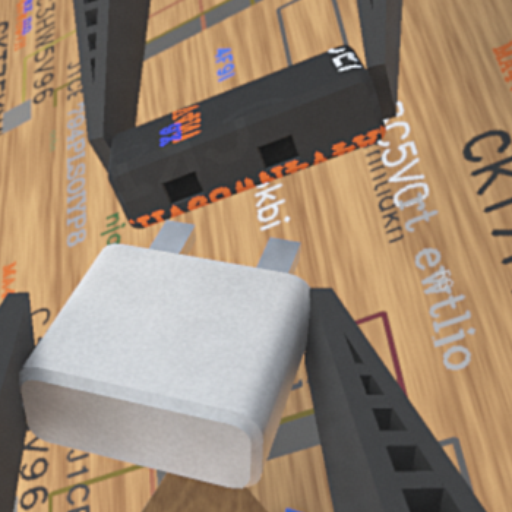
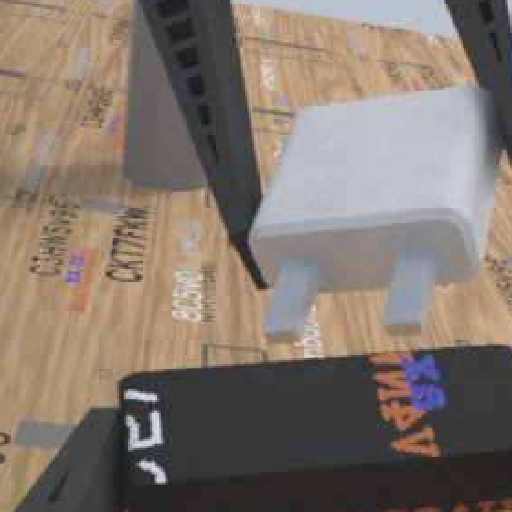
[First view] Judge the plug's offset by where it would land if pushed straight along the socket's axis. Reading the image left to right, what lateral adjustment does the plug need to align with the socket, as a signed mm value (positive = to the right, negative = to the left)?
+2 mm
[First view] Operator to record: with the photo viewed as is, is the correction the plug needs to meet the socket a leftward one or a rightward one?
Rightward
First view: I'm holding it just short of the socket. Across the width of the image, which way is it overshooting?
To the left.
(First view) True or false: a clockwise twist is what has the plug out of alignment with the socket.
True
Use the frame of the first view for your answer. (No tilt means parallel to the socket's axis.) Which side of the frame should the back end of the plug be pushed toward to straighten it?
Right
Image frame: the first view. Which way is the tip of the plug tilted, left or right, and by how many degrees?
Right, 21 degrees
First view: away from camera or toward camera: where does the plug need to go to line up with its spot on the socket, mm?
toward camera, 7 mm
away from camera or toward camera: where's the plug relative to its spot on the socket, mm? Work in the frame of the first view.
away from camera, 7 mm
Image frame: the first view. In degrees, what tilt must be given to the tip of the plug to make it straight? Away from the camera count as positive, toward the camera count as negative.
+5°
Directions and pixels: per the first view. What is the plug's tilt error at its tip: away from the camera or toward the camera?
The tip is off by 5° toward the camera.
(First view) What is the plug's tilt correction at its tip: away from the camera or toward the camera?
The tip needs 5° away from the camera.
